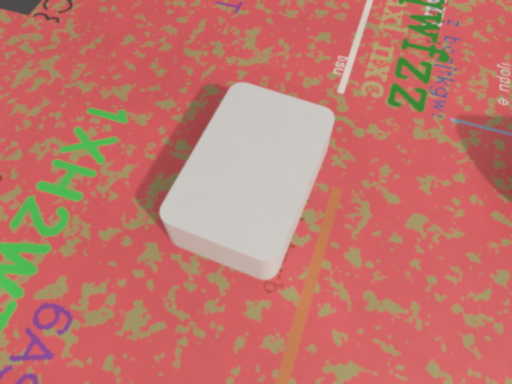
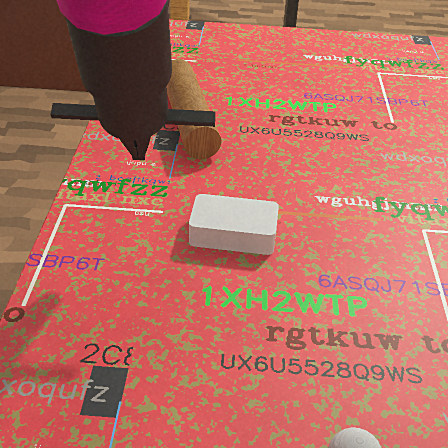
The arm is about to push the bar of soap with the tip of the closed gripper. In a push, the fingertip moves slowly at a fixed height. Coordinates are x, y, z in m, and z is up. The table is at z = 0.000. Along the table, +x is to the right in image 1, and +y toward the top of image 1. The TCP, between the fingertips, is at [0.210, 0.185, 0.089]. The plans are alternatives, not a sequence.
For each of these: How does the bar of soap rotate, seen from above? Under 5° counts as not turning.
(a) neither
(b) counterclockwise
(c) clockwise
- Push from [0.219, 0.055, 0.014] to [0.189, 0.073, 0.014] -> c
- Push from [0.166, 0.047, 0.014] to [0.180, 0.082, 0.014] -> a
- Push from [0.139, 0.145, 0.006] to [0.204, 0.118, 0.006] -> c
